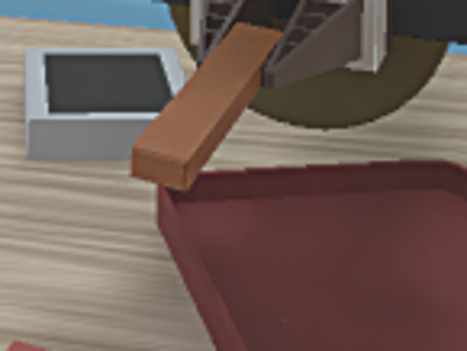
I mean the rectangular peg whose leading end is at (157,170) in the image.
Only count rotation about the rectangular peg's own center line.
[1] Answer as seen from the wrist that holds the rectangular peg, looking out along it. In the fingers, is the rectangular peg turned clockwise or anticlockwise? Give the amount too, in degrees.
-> 4 degrees anticlockwise
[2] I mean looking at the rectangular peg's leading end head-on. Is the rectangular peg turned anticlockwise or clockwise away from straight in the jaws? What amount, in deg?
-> 4 degrees clockwise
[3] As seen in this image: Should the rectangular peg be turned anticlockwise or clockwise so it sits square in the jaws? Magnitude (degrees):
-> 4 degrees anticlockwise
